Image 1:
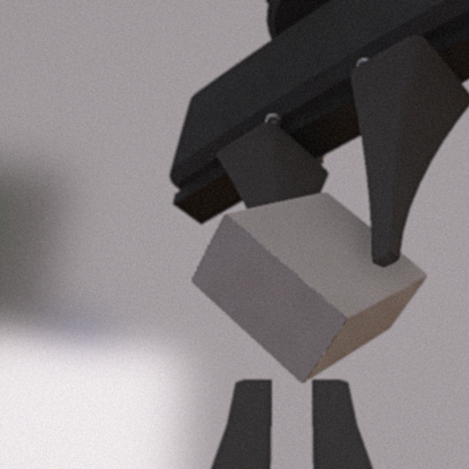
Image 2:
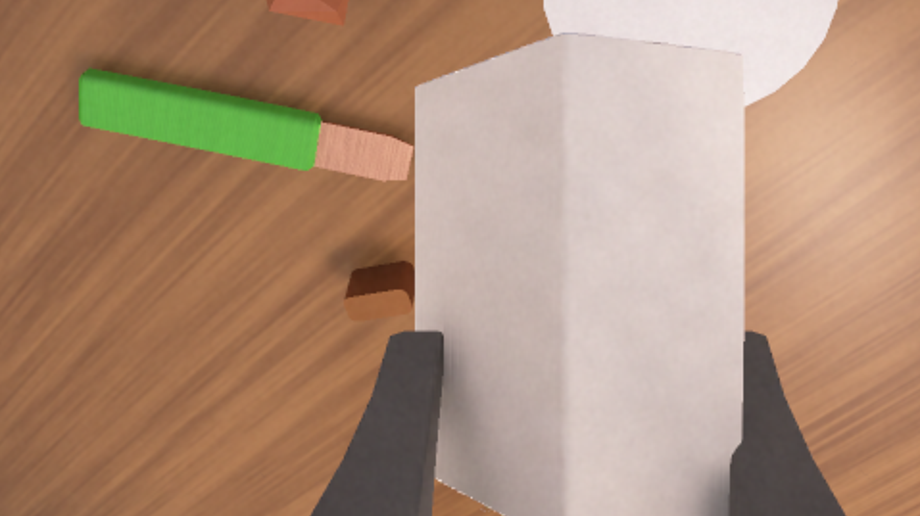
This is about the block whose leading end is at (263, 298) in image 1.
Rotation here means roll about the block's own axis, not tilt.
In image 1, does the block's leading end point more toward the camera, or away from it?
toward

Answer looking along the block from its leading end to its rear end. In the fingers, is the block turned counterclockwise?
yes
